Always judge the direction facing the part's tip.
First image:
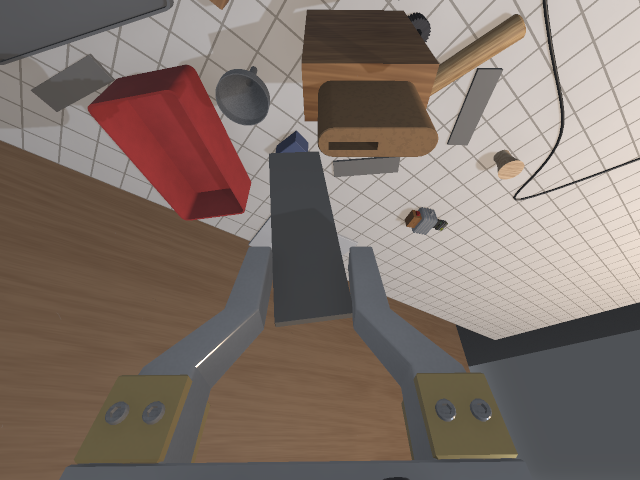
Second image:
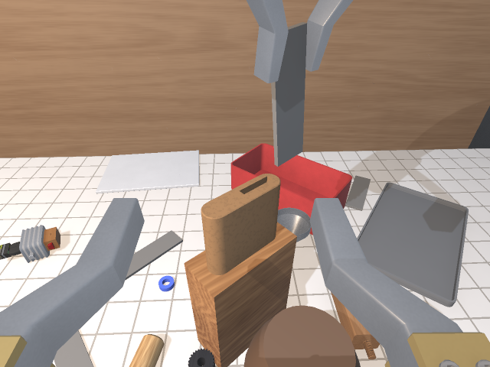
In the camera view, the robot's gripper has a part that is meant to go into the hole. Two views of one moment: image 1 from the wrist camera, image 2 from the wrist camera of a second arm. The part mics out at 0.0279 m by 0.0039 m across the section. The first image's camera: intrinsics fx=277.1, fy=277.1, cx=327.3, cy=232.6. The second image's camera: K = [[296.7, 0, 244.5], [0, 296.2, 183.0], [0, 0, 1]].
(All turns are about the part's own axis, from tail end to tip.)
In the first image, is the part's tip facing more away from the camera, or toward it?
away
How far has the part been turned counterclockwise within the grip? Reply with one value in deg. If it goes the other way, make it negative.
3
